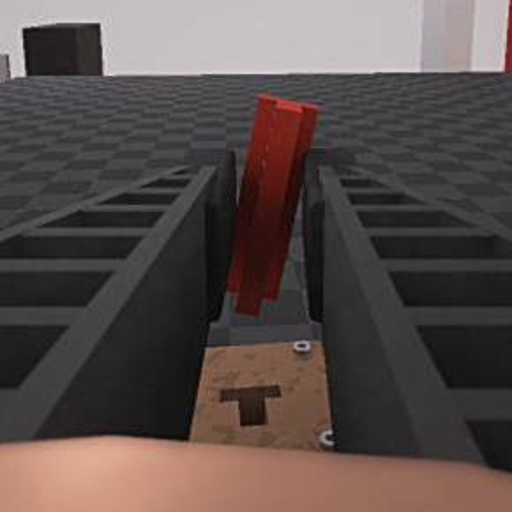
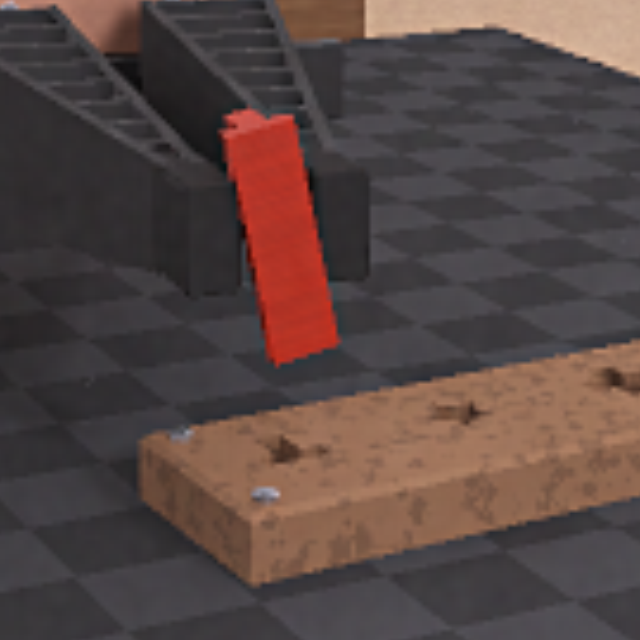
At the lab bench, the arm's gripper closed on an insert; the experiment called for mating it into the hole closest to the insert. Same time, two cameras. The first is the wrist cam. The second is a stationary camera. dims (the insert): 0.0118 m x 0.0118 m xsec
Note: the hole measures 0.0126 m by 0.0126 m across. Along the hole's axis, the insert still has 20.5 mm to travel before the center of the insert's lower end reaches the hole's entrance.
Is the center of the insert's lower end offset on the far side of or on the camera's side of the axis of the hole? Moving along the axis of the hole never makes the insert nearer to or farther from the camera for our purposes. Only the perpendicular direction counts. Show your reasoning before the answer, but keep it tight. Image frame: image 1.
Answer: Image 1: tip at x=248, y=300, hole at x=252, y=405
Image 2: tip at x=295, y=344, hole at x=282, y=448
Let g be the gap along the axis, d the offset away from image 1's camera, and s the offset to the right in image 1
s ≈ -0.6 mm
In image 1 it looks 19.4 mm out along the axis: 0.82 g + 0.57 d = 19.4
In image 2 it looks 17.7 mm out along the axis: 0.93 g - 0.33 d - 0.14 s = 17.7
Solving: g = 20.5 mm, d = 4.5 mm
Answer: Far side
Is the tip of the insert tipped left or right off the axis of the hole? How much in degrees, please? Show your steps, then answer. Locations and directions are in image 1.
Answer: Tip at x=248, y=300
30 mm back along its center line: x=277, y=158
If it were straight, that would be at x=246, y=155
The difference has a component of 31.6 px right
At about 5.25 px/mm, that's 31.6 / 5.25 = 6.0 mm
Its top leans asin(6.0 / 30) = 12° that way, so its tip points left
Answer: Left, 12 deg
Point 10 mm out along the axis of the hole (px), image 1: x=251, y=360
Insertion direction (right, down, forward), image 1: [0.00, 0.98, 0.21]
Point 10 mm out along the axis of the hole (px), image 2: x=282, y=394
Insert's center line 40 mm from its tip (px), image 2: x=249, y=123
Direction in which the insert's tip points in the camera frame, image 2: [0.16, 0.91, 0.38]
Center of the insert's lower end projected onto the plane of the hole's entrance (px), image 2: x=295, y=456
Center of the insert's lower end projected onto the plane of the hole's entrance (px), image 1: x=249, y=392
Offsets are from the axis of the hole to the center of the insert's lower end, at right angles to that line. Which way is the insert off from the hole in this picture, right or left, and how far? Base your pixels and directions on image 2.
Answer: Right, 2.3 mm
